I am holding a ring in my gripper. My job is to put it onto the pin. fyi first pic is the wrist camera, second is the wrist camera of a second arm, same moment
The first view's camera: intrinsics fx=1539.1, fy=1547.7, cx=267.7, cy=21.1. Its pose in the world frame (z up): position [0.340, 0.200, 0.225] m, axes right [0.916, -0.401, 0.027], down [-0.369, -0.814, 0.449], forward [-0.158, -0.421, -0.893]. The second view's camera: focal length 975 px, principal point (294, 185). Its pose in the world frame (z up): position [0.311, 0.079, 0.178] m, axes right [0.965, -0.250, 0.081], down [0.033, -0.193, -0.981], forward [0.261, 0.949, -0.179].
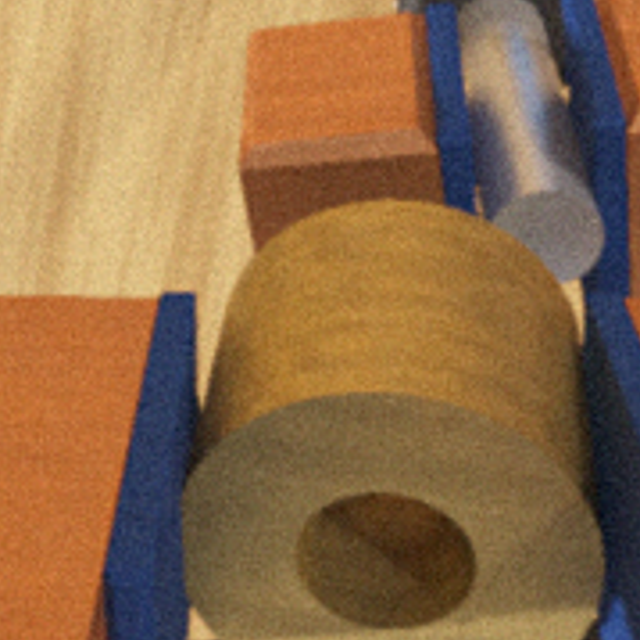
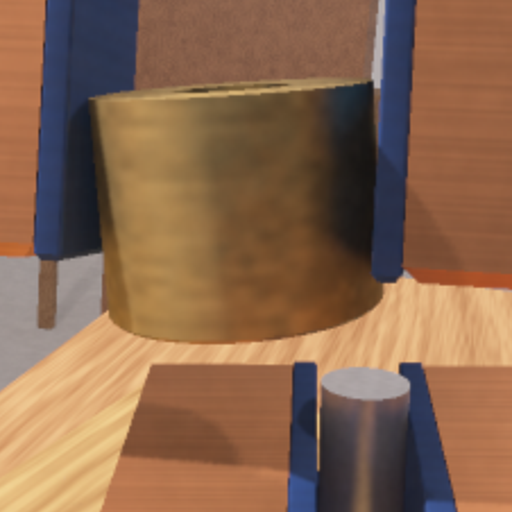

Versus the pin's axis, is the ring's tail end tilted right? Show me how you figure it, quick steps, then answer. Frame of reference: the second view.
Leading end at (247, 302)
10 mm back along its center line: (237, 167)
If it were straight, that would be at (250, 167)
The difference has a component of 12.7 px left
At about 13.93 px/mm, that's 12.7 / 13.93 = 0.9 mm
Its tail end leans asin(0.9 / 10) = 5° that way, so its leading end points right
Final answer: no
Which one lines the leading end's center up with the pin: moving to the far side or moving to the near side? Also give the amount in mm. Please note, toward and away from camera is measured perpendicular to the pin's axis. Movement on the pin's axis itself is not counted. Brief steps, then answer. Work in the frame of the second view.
The second view: leading end at (247, 302), pin at (365, 382)
The first view: leading end at (399, 350), pin at (545, 240)
Let g be the gap along the axis, d the offset away from the second view's camera, and s the offset to the right in the second view
s ≈ -9.0 mm
In the second view it looks 5.2 mm out along the axis: 0.94 g + 0.35 d + 0.02 s = 5.2
In the first view it looks 4.3 mm out along the axis: 0.58 g - 0.81 d + 0.11 s = 4.3
Solving: g = 6.4 mm, d = -1.9 mm
Final answer: 1.9 mm to the far side
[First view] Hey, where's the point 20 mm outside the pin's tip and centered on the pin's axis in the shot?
(602, 484)
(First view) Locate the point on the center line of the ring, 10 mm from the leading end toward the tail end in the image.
(390, 476)
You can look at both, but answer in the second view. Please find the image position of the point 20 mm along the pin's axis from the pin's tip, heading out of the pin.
(376, 120)
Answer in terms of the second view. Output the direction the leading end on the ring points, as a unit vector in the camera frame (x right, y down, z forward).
[0.06, 0.99, 0.15]
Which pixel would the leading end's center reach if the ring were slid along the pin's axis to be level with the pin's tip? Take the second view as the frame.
(245, 387)
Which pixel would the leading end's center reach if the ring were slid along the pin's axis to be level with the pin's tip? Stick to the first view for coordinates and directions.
(394, 280)
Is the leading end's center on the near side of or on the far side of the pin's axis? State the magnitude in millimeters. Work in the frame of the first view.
1.4 mm to the far side
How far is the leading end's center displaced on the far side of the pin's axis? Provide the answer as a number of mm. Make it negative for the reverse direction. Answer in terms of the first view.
1.4
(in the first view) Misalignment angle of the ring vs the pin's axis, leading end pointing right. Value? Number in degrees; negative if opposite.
5
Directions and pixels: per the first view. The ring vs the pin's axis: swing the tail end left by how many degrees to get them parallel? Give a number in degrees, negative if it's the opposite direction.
-5
